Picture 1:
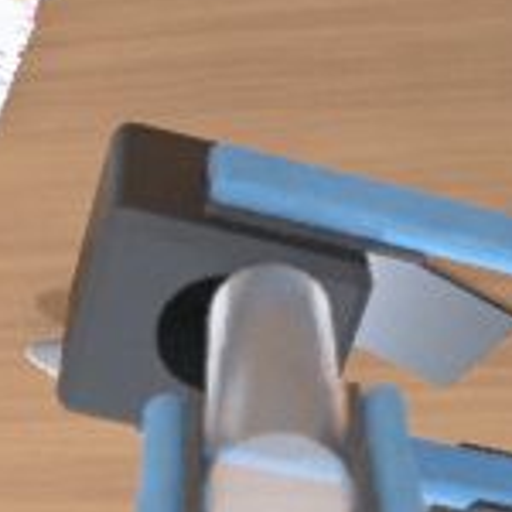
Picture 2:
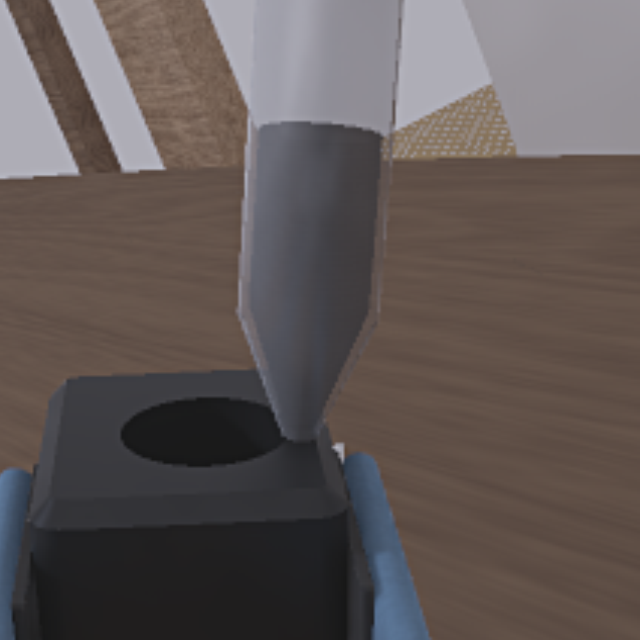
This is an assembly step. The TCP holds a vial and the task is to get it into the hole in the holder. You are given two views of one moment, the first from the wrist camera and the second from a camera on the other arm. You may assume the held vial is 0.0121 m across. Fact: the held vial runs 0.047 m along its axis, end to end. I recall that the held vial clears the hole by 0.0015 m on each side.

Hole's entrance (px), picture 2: (205, 430)
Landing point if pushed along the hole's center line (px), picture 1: (268, 277)
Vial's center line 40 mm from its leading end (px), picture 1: (276, 457)
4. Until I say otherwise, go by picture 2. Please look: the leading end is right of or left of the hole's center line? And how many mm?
Right, 8 mm
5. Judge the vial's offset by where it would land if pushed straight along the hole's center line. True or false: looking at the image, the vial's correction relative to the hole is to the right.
False
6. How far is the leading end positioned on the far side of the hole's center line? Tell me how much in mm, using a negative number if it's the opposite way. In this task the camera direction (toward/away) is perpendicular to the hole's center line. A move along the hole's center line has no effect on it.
-2
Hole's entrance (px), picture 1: (223, 336)
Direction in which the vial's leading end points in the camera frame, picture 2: [-0.05, 0.94, 0.34]
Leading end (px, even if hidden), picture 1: (268, 278)
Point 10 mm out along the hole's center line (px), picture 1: (225, 383)
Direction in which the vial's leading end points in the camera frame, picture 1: [-0.06, -0.43, 0.90]
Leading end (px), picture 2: (299, 435)
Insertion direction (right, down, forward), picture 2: [0.03, 0.92, 0.39]
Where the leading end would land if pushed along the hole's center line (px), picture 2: (299, 438)
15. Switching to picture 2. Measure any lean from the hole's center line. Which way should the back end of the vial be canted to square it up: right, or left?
It should be canted left.
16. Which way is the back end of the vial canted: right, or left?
It's canted right.
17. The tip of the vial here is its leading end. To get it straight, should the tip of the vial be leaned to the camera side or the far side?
Lean it 3.1° to the far side.
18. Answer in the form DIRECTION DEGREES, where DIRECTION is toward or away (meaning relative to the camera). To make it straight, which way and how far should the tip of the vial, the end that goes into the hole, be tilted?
away 3.1
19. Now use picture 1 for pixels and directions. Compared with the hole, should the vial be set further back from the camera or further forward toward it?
Further back
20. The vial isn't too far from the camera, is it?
No, it isn't.
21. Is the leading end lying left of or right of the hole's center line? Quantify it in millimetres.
Right, 5 mm
